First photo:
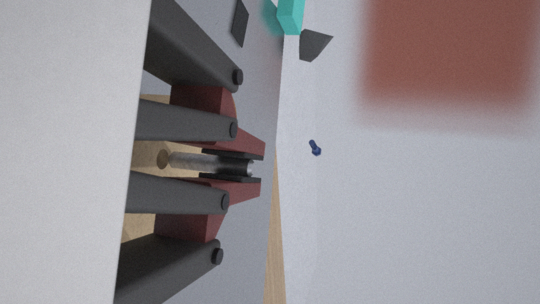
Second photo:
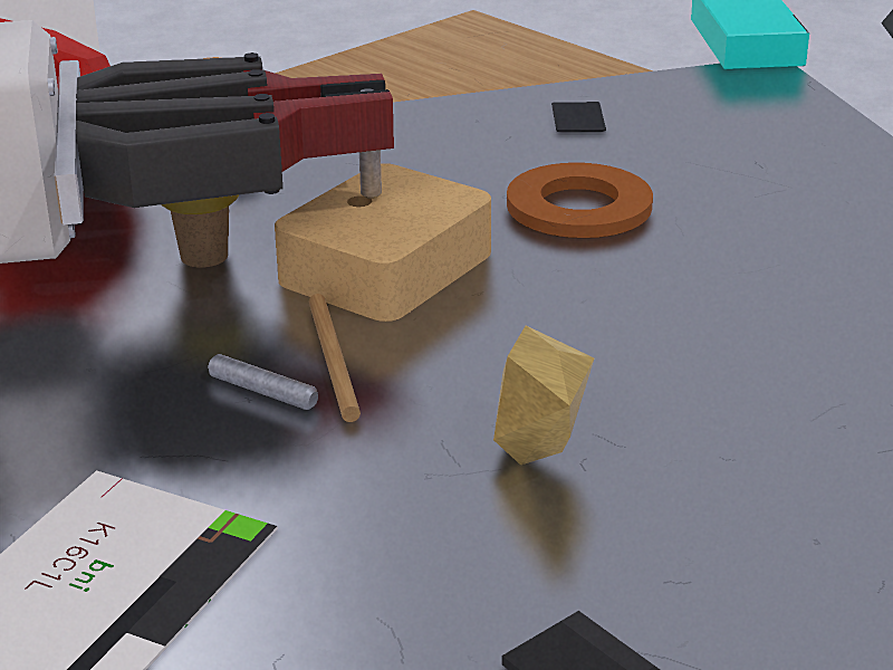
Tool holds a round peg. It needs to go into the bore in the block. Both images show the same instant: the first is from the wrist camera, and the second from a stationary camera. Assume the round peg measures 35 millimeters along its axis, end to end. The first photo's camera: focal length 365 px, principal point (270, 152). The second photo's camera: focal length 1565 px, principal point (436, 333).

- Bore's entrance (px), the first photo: (162, 159)
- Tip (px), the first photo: (171, 159)
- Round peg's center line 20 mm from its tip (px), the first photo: (216, 164)
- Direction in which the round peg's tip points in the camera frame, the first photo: [-0.95, -0.09, 0.31]
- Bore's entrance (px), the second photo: (359, 201)
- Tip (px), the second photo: (371, 195)
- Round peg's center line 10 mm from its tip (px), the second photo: (370, 166)
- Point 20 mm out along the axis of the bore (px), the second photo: (357, 142)
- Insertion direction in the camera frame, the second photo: [0.01, 0.86, 0.51]
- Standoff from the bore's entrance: 1.4 mm
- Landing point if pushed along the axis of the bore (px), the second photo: (371, 199)
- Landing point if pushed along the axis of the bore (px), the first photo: (168, 159)
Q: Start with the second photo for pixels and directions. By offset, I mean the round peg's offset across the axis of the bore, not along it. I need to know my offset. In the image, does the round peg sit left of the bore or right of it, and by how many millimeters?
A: Right of it, 3.8 mm
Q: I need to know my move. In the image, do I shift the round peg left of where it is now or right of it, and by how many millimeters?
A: Left of it, 3.8 mm
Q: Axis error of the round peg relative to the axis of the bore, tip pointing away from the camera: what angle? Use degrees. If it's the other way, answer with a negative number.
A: 0
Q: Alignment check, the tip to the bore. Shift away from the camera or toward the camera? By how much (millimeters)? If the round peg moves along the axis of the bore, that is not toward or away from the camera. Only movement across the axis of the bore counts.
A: Toward, 0.8 mm
